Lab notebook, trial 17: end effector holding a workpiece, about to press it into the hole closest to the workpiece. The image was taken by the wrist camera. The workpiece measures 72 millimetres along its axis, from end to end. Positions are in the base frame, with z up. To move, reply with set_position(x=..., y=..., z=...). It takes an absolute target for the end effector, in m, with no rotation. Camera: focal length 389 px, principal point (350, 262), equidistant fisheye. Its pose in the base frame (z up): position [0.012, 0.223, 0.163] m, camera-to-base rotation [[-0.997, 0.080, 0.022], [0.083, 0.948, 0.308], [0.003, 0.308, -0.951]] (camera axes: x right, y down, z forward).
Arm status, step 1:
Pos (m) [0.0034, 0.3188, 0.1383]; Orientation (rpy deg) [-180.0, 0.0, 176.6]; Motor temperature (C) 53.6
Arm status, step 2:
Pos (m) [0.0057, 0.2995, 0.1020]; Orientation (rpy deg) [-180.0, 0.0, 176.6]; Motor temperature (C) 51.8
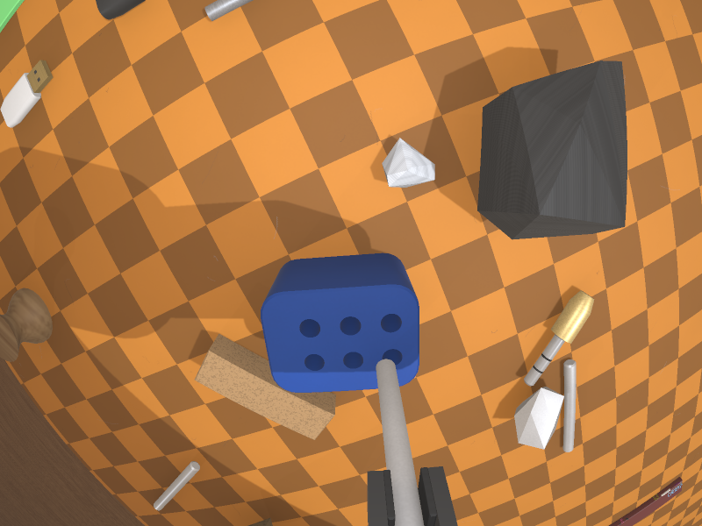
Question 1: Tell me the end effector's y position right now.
0.2995
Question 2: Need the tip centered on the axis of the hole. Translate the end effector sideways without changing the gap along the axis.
set_position(x=0.0030, y=0.2973, z=0.1020)
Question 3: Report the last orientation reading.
[-180.0, 0.0, 176.6]
